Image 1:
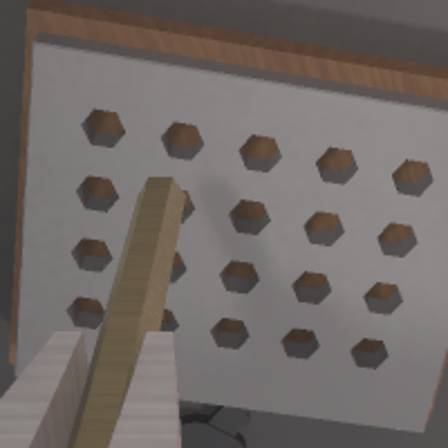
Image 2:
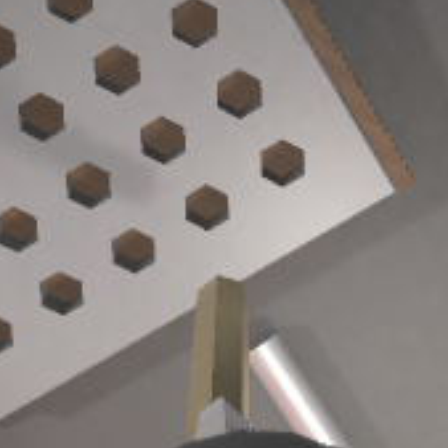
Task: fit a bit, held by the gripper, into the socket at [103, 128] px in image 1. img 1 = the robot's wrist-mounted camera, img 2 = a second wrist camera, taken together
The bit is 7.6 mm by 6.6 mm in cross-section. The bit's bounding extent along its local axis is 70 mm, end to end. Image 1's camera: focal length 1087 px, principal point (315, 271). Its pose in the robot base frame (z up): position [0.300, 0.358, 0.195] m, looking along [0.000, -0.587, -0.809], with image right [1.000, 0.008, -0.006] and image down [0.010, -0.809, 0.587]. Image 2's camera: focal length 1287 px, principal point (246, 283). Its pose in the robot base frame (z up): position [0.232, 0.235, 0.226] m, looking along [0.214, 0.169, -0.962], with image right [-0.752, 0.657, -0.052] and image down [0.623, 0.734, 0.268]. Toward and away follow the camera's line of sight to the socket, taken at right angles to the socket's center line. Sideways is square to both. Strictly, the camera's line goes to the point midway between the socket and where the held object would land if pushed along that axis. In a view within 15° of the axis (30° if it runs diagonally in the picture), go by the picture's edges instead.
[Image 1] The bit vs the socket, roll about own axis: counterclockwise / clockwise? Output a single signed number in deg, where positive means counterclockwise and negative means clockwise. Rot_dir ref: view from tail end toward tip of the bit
10

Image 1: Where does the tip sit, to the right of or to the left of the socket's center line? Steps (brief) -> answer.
Tip at (162, 194), socket at (103, 128)
Gap along the axis ≈ 32.2 mm
Pushed straight in, it lands at (181, 119)
Its miss has a component of 70.7 px right
Scale that way ≈ 5.51 px/mm
Offset = 70.7 / 5.51 = 12.8 mm
Answer: right

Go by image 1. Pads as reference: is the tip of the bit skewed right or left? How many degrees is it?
left, 1°

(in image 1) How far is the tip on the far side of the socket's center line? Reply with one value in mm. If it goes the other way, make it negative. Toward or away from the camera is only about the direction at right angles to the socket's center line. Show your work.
Image 1: tip at (162, 194), socket at (103, 128)
Image 2: tip at (222, 297), socket at (282, 163)
Let g be the gap along the axis, d the offset away from image 1's camera, and s the offset to the right in image 1
s ≈ 12.8 mm
In image 1 it looks 6.0 mm out along the axis: 0.41 g + 0.91 d - 0.07 s = 6.0
In image 2 it looks 18.1 mm out along the axis: 0.28 g - 0.94 d + 0.21 s = 18.1
Solving: g = 32.0 mm, d = -6.9 mm
Answer: -6.9

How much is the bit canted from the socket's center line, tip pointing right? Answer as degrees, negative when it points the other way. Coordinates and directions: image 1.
0
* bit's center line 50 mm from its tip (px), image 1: (118, 375)
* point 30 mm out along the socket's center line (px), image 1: (74, 198)
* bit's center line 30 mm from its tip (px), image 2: (219, 389)
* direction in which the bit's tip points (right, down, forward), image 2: [0.00, -0.36, 0.93]
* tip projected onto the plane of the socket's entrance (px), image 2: (224, 226)

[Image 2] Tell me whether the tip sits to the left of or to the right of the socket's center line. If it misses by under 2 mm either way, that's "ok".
left

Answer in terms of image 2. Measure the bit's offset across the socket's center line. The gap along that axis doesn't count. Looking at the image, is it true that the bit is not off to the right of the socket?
Yes
